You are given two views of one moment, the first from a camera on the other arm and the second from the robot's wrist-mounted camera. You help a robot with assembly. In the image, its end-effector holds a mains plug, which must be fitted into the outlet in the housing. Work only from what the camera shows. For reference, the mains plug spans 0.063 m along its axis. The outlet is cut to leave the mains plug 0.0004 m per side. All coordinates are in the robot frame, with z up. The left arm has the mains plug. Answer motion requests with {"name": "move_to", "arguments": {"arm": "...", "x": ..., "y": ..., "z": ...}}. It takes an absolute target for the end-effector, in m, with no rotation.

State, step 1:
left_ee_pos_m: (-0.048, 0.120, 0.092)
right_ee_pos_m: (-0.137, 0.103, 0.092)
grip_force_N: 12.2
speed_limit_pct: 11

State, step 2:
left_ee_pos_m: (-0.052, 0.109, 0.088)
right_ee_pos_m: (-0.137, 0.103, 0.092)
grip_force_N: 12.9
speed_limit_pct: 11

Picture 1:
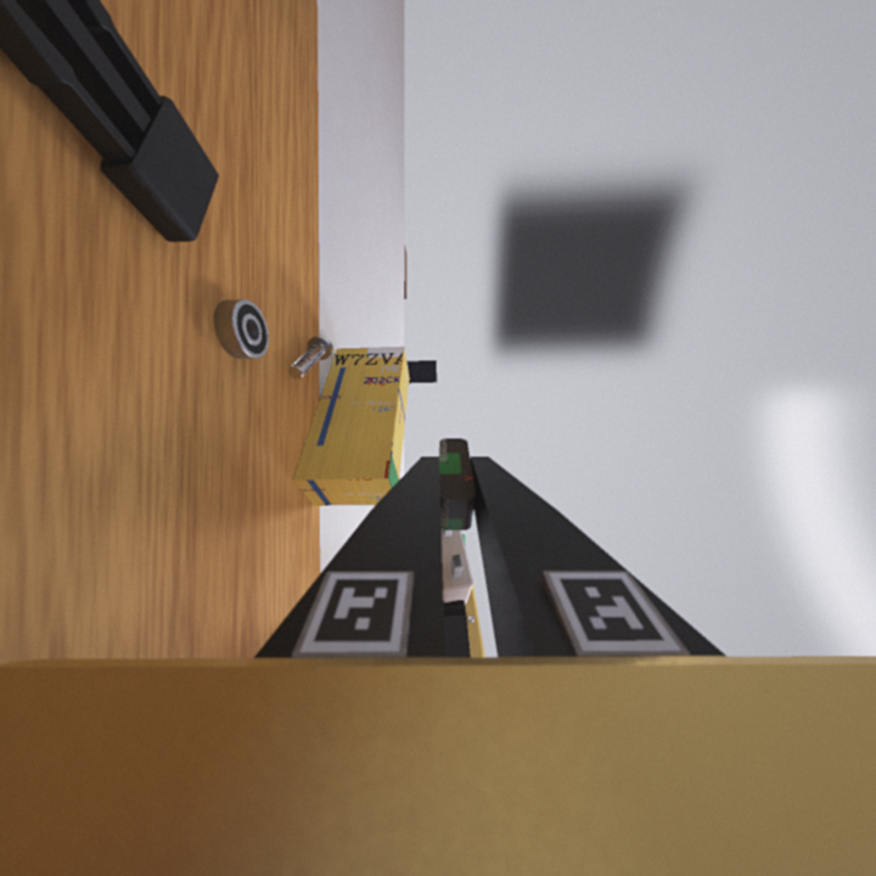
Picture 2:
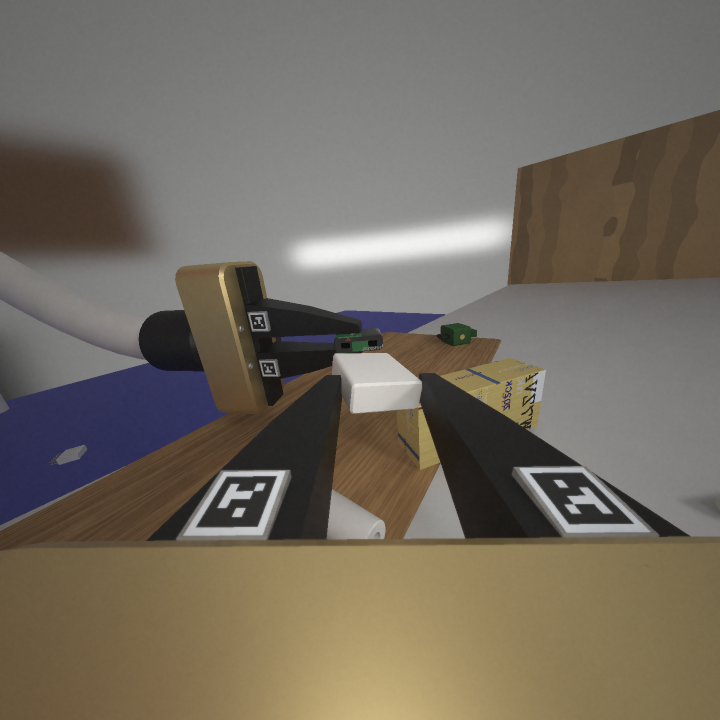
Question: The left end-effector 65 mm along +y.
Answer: {"name": "move_to", "arguments": {"arm": "left", "x": -0.052, "y": 0.174, "z": 0.088}}
